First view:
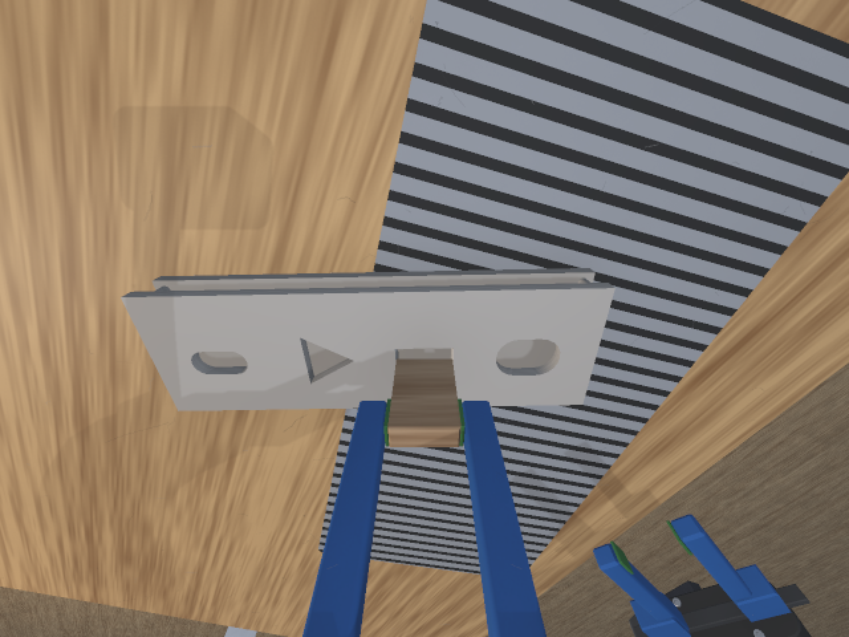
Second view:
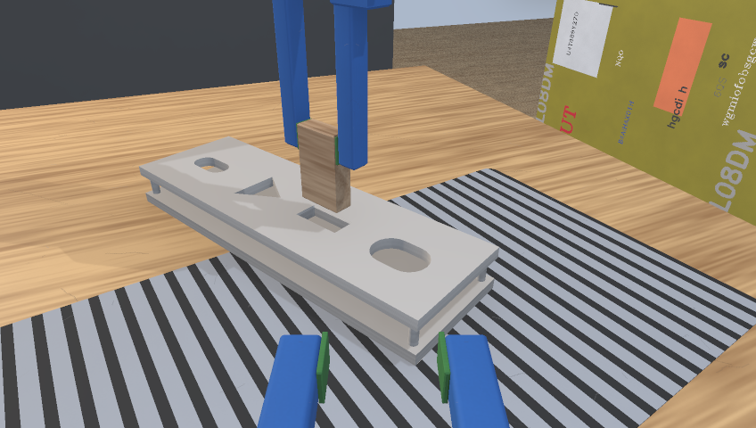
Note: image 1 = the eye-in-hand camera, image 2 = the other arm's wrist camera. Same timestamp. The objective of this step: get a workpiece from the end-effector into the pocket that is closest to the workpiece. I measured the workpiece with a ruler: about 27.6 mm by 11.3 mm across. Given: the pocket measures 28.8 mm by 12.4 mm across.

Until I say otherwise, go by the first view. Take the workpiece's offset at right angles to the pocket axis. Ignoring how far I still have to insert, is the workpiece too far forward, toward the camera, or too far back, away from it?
It's too far forward.

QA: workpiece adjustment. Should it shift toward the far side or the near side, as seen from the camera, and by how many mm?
Far side, 2 mm
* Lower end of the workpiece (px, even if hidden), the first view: [424, 367]
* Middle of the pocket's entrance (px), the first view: [424, 359]
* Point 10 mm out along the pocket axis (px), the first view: [424, 371]
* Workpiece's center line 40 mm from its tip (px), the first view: [424, 428]
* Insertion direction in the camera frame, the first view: [0.00, -0.48, 0.88]
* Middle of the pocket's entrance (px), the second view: [324, 218]
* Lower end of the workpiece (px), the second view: [326, 202]
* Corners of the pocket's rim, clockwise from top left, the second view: [298, 214], [314, 206], [350, 222], [334, 231]
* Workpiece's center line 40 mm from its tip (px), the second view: [323, 135]
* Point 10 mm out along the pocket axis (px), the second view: [323, 203]
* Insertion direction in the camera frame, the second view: [-0.02, 0.86, 0.50]
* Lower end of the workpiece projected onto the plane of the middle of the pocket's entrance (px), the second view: [327, 216]
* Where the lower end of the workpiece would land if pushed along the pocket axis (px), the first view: [424, 356]

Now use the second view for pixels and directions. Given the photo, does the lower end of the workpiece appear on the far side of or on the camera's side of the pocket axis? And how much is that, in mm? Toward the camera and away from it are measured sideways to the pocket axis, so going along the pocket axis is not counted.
Far side, 2 mm

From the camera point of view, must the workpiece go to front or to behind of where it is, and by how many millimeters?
To front, 2 mm
